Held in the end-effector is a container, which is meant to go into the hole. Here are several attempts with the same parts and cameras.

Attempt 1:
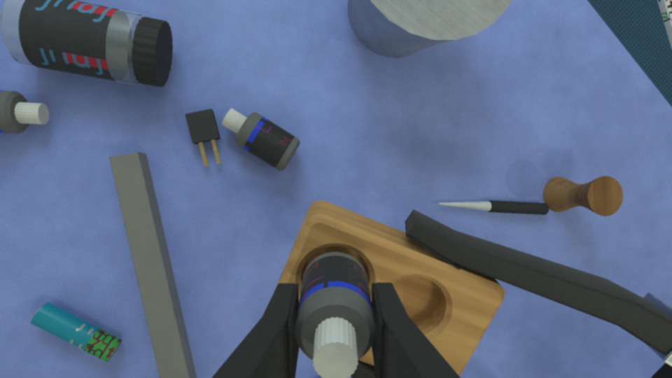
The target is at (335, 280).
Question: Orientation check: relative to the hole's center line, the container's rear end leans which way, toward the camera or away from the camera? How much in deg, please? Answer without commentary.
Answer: 0.0°
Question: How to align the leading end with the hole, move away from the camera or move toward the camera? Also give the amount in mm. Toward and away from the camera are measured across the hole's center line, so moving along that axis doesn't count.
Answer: away, 0.6 mm
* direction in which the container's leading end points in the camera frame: [-0.01, -0.24, 0.97]

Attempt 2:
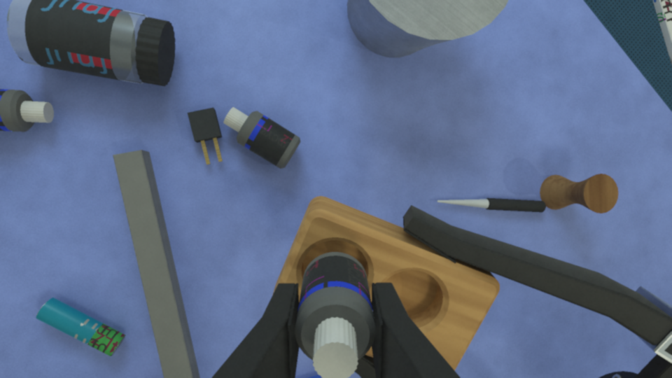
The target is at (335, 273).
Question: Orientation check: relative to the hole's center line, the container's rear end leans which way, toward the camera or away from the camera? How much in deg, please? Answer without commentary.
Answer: 0.0°
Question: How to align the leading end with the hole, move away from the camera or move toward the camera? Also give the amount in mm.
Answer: 0.0 mm
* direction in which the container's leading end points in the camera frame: [-0.01, -0.24, 0.97]

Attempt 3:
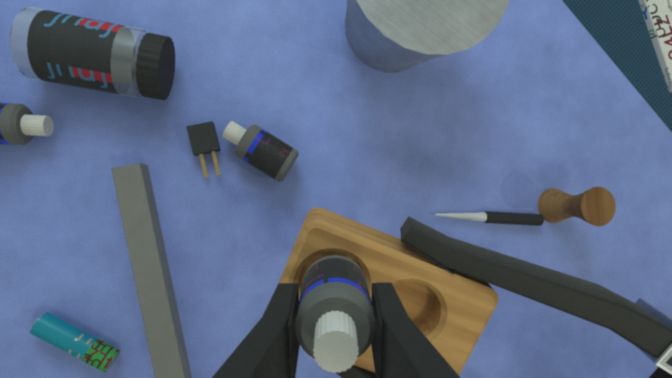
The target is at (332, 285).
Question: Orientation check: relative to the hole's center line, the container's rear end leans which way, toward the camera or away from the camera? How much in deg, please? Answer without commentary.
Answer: toward, 3.4°
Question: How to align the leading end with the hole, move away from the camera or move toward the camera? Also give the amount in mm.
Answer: away, 1.8 mm
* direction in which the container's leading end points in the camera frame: [-0.01, -0.14, 0.99]

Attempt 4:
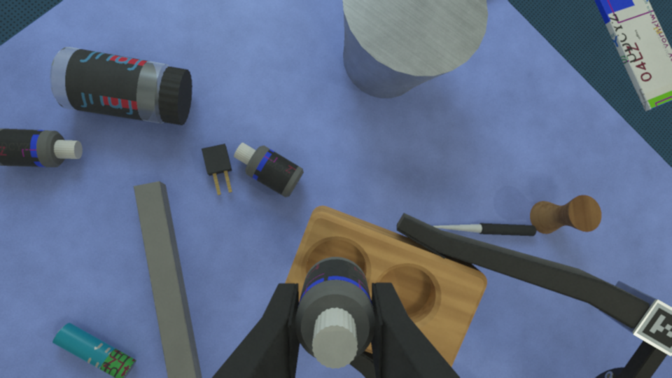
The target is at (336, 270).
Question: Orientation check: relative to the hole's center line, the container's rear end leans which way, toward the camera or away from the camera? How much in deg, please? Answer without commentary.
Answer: 0.0°
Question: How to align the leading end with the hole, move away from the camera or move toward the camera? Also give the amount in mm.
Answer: away, 0.3 mm
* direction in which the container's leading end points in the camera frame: [0.00, -0.10, 1.00]

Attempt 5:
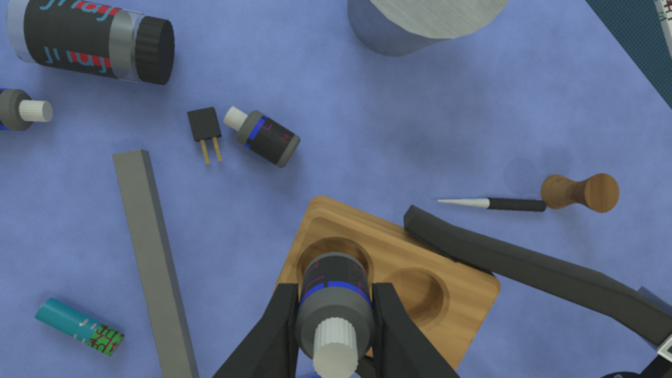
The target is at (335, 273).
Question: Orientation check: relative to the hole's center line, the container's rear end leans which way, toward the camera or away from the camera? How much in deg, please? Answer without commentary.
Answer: away, 0.1°
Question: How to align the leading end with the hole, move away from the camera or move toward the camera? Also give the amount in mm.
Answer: toward, 0.5 mm
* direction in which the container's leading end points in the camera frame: [-0.01, -0.24, 0.97]

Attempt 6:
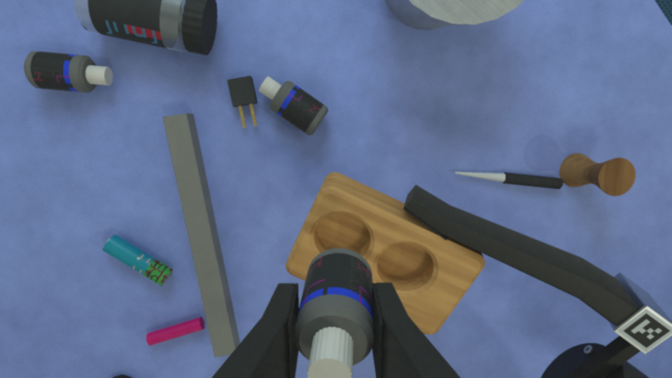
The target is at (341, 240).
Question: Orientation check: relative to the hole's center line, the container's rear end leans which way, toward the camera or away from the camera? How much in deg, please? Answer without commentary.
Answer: away, 0.6°
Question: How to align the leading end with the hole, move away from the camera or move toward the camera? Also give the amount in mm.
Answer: away, 6.2 mm
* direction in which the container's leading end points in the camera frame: [0.07, -0.39, 0.92]

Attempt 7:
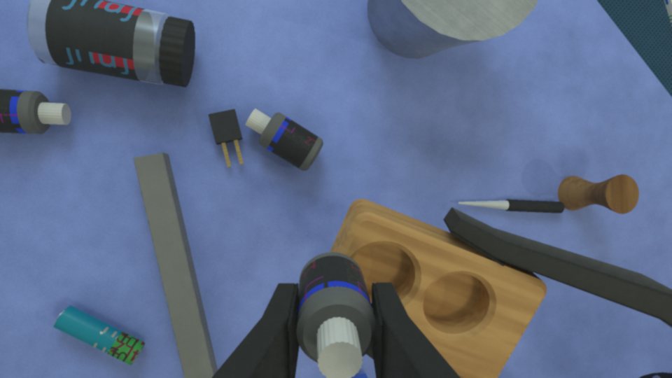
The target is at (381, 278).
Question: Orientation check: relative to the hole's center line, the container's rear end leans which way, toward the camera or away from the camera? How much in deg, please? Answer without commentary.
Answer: away, 0.5°
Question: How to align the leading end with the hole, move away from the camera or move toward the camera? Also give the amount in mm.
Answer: away, 3.4 mm
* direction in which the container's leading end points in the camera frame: [-0.06, -0.24, 0.97]

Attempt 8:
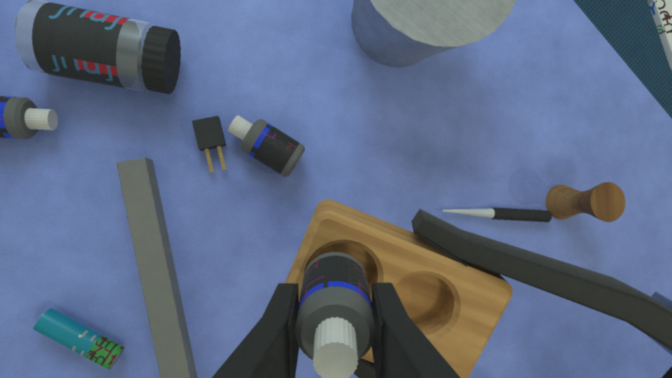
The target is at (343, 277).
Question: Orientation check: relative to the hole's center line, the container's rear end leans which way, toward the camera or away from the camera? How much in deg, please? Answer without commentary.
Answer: away, 2.6°
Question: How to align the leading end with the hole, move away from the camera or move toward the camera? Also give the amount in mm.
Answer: toward, 0.3 mm
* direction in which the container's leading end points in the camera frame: [-0.01, -0.24, 0.97]
